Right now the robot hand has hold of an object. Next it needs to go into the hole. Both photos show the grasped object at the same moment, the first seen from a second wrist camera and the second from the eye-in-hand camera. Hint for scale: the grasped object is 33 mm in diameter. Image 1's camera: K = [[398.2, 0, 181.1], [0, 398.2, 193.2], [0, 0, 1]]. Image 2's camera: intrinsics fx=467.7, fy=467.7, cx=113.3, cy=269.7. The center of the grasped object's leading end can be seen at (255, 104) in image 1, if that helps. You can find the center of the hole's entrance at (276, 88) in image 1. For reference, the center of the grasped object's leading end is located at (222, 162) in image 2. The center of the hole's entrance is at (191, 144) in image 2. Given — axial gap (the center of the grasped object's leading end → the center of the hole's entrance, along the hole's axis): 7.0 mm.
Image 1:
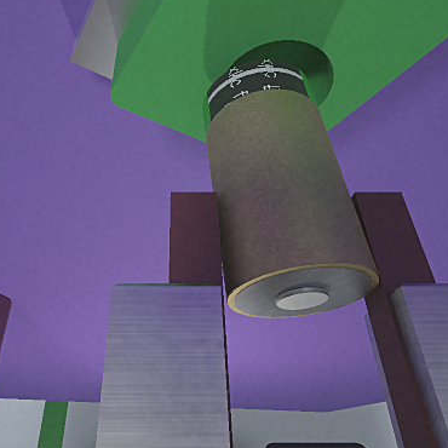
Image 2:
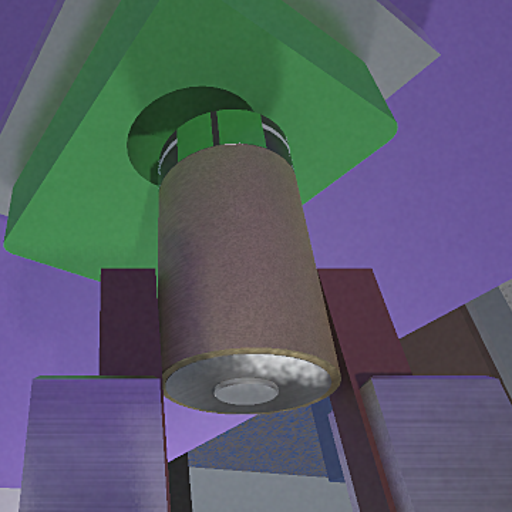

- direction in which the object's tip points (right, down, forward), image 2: [0.06, -0.82, 0.57]
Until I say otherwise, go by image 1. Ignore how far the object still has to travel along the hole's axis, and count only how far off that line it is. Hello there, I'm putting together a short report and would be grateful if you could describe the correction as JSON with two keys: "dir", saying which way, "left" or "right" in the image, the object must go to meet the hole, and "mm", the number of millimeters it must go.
{"dir": "right", "mm": 6.9}
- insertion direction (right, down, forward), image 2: [0.00, -0.82, 0.57]
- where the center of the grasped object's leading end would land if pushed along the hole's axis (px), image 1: (253, 88)
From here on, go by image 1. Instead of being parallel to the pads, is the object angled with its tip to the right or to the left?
left
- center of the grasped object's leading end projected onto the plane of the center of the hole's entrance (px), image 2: (218, 144)
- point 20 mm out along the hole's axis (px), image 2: (199, 199)
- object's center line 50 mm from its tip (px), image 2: (239, 334)
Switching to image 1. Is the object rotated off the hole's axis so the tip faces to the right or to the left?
left
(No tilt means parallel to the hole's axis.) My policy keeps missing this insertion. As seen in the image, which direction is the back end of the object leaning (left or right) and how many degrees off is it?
Right, 3 degrees
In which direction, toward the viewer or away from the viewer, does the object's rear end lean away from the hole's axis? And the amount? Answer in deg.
away, 1 degree
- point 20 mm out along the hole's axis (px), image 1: (285, 135)
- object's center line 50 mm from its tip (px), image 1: (290, 250)
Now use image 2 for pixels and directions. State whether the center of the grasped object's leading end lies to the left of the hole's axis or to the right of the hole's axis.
right
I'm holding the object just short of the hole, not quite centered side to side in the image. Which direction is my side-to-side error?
Rightward.
